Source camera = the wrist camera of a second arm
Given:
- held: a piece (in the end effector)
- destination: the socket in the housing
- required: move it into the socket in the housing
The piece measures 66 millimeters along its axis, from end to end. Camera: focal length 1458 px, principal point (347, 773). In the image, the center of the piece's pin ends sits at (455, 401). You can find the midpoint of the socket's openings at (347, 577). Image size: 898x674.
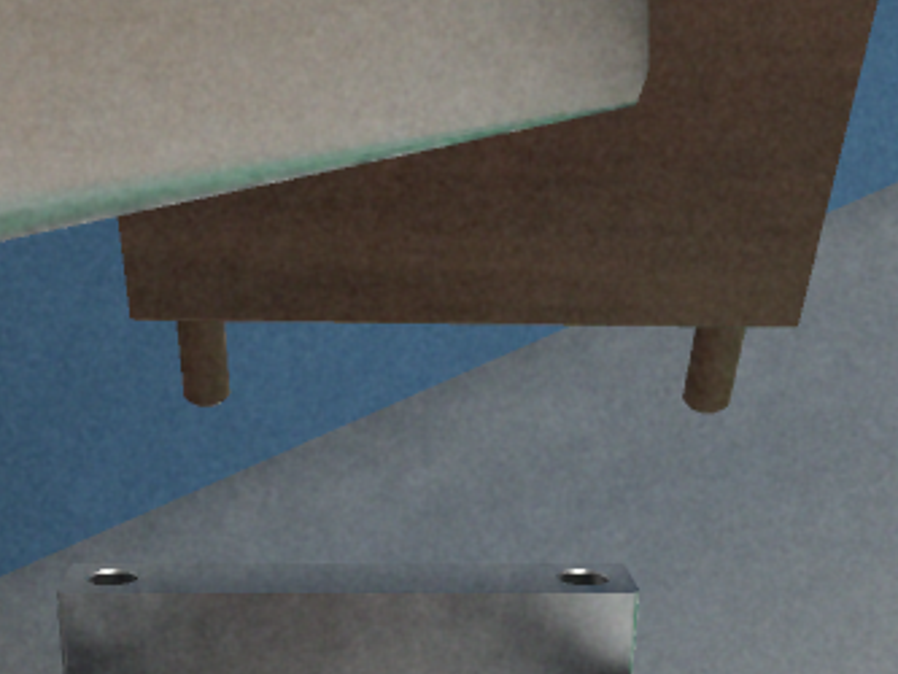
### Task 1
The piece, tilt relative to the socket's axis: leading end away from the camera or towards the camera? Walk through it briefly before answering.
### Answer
If it were straight, the piece would be seen about 79° from end-on
It's seen about 57° from end-on
Its back end leans 79 - 57 = 22° towards the camera, so its leading end points away from the camera
Final answer: away
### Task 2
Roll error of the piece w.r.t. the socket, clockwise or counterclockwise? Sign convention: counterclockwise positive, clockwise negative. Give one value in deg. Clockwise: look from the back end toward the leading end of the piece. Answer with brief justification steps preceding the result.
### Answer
Across its leading end, its midline runs from (184, 397) to (727, 404)
Matched to the socket, that would run from (184, 402) to (726, 400)
So it's rolled about 2° clockwise
Final answer: -2
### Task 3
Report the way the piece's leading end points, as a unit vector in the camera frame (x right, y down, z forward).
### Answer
[0.00, 0.68, 0.73]
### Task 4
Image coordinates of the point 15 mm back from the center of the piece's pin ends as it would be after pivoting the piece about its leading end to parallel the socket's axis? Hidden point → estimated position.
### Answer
(460, 224)
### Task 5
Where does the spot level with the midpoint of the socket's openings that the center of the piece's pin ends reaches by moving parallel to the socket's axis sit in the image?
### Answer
(449, 578)
